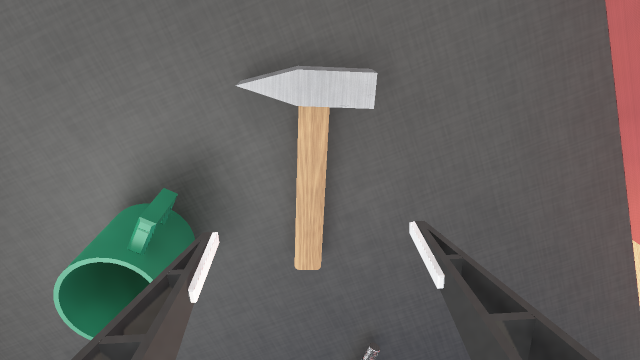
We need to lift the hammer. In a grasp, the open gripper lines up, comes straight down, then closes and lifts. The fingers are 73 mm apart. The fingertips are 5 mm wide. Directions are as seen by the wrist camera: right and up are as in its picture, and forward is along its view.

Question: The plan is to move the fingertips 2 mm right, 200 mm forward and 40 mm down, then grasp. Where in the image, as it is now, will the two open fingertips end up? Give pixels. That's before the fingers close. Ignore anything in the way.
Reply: (278, 250) and (360, 245)

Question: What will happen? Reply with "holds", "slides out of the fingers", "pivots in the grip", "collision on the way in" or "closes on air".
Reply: pivots in the grip

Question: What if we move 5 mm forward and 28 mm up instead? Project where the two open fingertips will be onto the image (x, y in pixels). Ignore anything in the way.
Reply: (222, 163) and (406, 154)

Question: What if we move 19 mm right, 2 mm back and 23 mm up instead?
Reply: (267, 175) and (459, 165)

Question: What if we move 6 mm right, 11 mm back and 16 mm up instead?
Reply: (227, 197) and (432, 186)

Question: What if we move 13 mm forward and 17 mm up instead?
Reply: (226, 190) and (402, 181)

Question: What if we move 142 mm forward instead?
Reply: (267, 209) and (366, 204)

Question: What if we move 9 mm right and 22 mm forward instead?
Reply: (251, 229) and (417, 220)

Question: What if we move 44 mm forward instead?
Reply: (241, 224) and (389, 216)
